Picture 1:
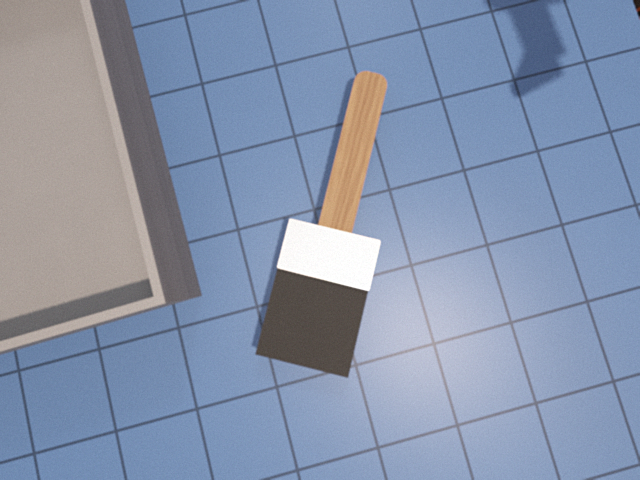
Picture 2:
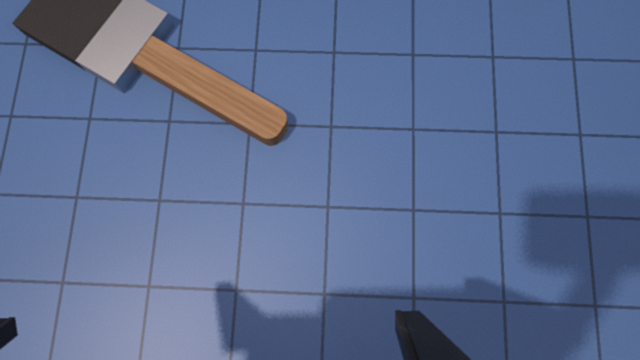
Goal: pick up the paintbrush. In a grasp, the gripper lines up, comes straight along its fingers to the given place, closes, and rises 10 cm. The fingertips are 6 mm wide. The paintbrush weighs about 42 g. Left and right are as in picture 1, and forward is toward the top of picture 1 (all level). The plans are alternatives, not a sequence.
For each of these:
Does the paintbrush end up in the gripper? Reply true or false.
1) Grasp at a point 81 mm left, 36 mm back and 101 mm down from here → false
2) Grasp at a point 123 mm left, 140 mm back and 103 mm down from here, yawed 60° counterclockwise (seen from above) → true
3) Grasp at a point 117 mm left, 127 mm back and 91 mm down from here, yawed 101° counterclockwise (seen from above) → false
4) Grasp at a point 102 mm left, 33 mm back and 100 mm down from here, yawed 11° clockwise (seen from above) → false
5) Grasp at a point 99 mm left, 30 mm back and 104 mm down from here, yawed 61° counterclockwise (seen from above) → true
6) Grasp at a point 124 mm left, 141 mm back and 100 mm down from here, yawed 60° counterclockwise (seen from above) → true
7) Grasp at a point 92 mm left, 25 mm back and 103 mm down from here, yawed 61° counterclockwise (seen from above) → true
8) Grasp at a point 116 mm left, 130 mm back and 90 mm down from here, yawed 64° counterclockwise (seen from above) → false
